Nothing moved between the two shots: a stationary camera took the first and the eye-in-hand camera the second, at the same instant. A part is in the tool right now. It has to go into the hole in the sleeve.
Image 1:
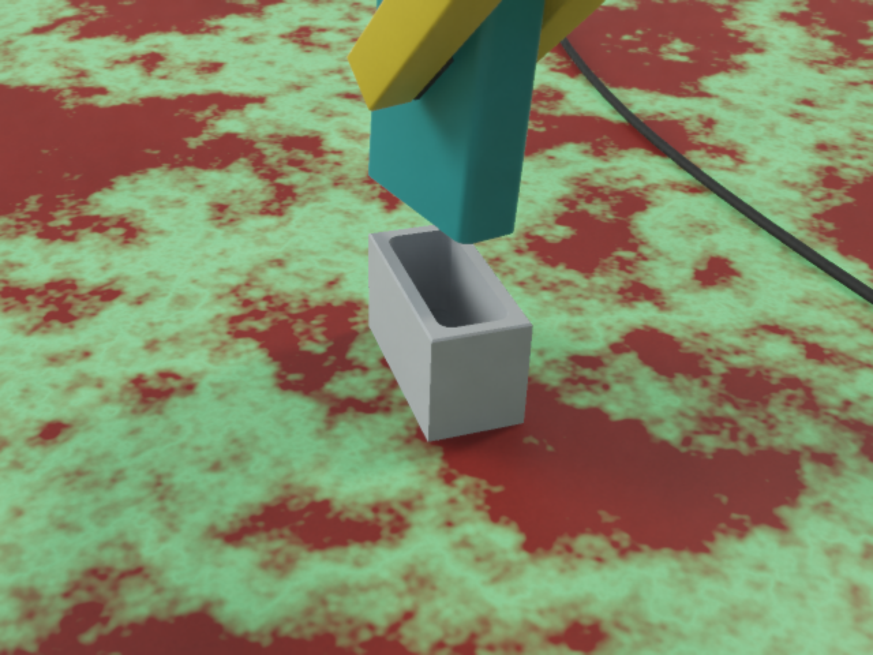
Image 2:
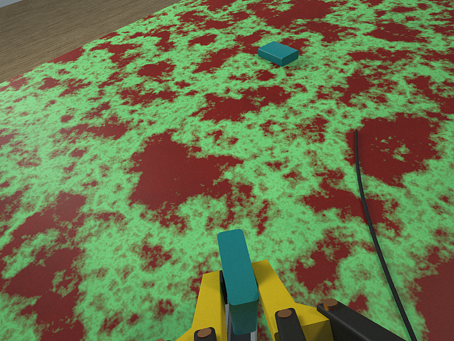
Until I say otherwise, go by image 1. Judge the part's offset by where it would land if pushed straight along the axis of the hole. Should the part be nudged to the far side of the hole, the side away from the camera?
No
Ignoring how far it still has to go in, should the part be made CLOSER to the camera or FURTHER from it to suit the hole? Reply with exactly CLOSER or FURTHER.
CLOSER
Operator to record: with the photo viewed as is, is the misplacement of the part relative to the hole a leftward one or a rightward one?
Leftward
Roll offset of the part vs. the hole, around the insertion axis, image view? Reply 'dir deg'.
ccw 15
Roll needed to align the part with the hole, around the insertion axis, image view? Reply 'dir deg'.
cw 15
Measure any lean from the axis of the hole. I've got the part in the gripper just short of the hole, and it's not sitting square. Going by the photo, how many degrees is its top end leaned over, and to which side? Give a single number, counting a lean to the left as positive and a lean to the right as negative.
-3°
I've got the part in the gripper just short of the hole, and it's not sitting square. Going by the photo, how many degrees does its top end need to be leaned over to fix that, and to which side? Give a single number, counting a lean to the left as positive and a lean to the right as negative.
3°
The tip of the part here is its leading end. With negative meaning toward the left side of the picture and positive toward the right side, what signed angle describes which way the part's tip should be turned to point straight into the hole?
+3°
